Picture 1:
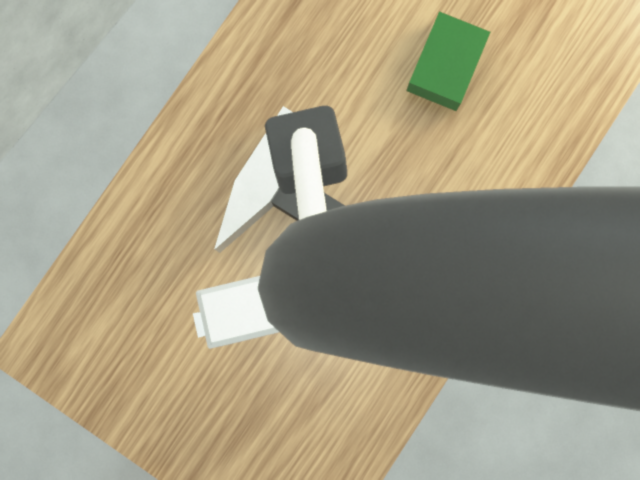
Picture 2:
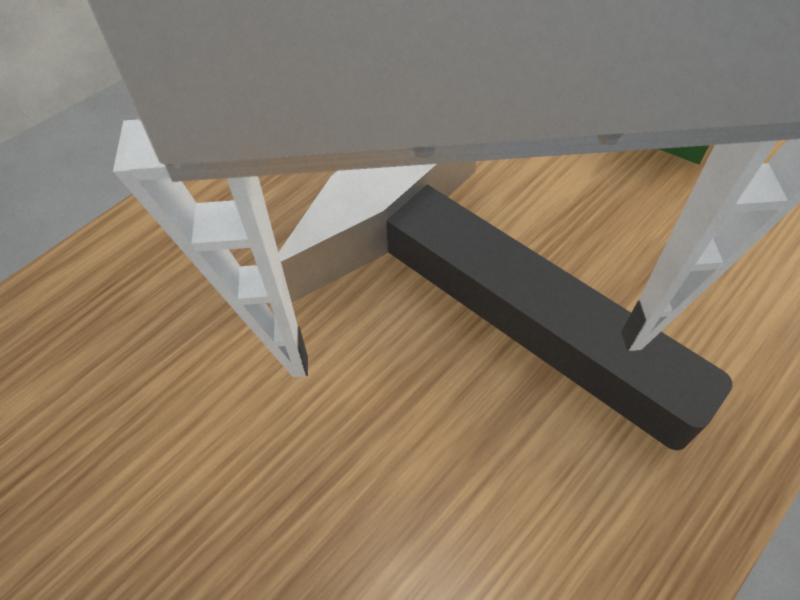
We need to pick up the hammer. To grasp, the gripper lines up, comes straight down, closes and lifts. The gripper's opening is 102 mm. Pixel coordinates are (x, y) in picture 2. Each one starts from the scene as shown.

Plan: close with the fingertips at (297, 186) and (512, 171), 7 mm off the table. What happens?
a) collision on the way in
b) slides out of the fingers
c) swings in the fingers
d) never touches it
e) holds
c

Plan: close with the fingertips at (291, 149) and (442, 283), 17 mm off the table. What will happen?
It's held firmly, and lifts cleanly.
